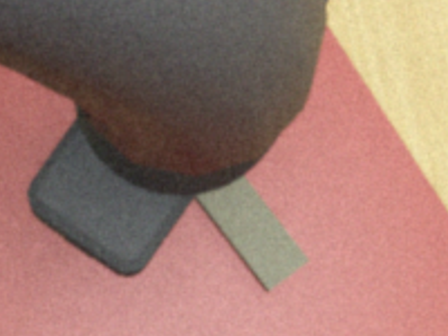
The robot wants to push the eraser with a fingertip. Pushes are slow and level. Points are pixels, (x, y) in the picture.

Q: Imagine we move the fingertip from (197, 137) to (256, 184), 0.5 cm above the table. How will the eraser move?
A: It slides, and turns clockwise by about 15° (seen from above).
